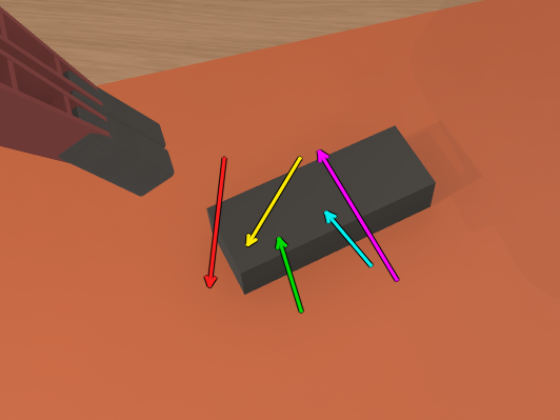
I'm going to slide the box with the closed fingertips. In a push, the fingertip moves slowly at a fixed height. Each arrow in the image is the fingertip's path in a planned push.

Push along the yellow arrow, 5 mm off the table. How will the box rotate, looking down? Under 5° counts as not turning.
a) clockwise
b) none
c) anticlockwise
c
